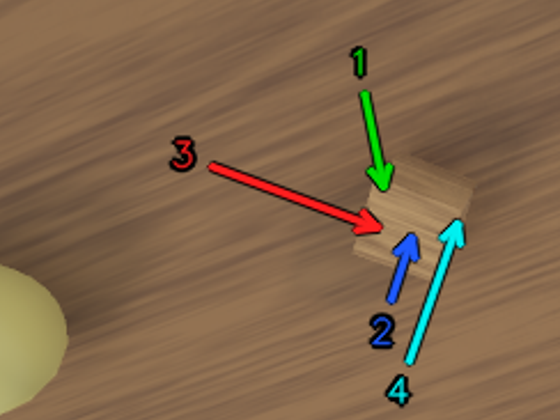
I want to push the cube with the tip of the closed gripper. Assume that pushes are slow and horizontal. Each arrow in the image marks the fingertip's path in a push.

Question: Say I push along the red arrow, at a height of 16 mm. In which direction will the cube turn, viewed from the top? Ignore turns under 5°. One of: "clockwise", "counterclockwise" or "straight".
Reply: counterclockwise
